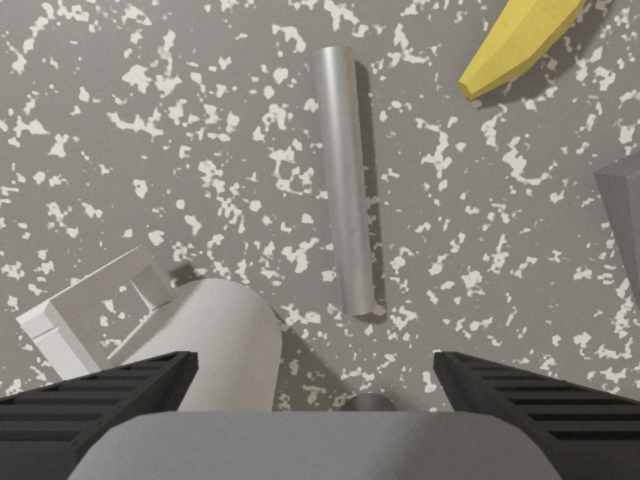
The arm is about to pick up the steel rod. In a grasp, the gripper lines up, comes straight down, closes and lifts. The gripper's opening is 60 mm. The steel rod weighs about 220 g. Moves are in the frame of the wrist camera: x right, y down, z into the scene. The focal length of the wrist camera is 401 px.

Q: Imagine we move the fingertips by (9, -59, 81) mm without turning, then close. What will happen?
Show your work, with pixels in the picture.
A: Open fingertips: (272, 176) and (403, 177)
Their height above the table: 7 mm
Way in: clear.
The fingers overlap it by 11 mm from their tips.
Width at the pads: 17 mm
Once gripped, the pads press on it about 5° from head-on.
Weight: about 220 g
Center of mass: (346, 189), 5 mm horizontally from the middle of where it's gripped
The pads can hold that.
Answer: It's held firmly, and lifts cleanly.
